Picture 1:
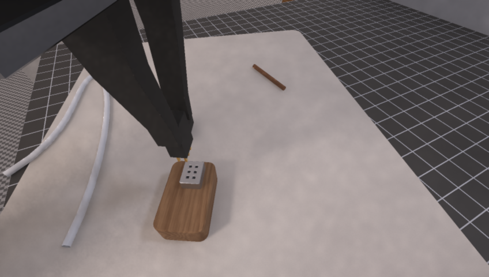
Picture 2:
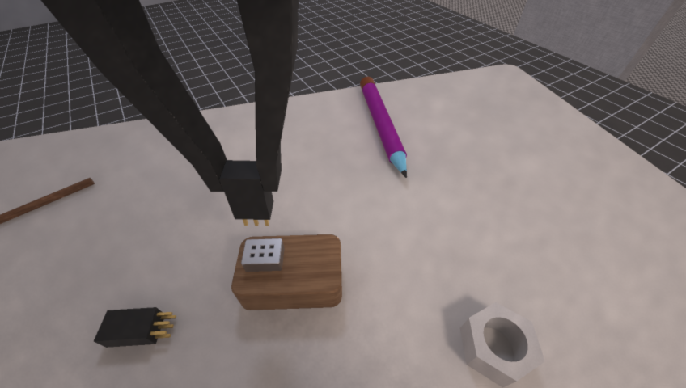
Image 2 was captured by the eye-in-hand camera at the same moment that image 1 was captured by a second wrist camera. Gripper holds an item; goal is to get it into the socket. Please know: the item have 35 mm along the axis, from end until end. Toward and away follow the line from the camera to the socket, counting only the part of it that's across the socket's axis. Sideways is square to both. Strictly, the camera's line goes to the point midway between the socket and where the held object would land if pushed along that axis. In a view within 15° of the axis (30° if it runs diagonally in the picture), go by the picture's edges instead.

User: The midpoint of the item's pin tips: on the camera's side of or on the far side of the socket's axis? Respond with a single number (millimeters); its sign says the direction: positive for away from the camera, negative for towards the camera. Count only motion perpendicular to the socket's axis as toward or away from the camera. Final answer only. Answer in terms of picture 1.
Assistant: -3
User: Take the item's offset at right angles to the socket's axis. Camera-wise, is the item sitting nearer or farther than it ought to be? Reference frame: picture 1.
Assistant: nearer
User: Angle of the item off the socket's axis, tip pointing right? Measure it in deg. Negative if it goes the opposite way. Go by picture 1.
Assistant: 1.1
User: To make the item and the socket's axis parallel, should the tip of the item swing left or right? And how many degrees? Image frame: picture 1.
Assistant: Left, 1.1°
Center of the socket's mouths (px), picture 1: x=192, y=171
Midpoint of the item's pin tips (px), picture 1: x=184, y=154
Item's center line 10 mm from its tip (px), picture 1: x=181, y=146
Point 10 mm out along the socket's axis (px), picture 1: x=189, y=164
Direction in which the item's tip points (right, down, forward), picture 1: [0.01, 0.63, 0.78]
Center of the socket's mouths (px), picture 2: x=262, y=250
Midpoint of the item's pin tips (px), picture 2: x=257, y=220
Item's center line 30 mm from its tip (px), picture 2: x=245, y=178
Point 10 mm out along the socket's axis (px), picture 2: x=258, y=241
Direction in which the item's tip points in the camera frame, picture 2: [-0.03, 0.66, 0.75]
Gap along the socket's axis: 28 mm
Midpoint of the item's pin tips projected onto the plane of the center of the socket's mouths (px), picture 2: x=268, y=249
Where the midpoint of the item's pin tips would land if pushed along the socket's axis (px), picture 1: x=192, y=175
